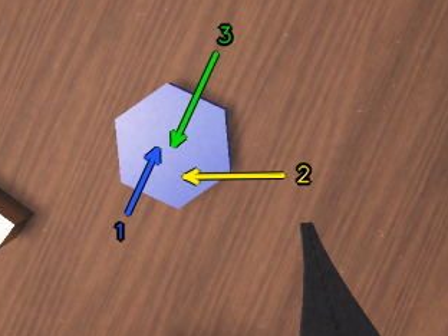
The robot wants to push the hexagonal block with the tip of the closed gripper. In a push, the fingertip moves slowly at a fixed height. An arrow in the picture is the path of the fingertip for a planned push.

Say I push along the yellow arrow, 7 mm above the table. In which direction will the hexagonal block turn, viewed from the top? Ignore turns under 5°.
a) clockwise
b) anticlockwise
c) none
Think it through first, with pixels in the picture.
The push goes from (283, 175) to (185, 176).
In the picture, it goes mostly left.
The center of mass is at (174, 144).
The push's line passes below the center of mass.
Pushing left, below the center of mass, turns it clockwise.
Answer: a
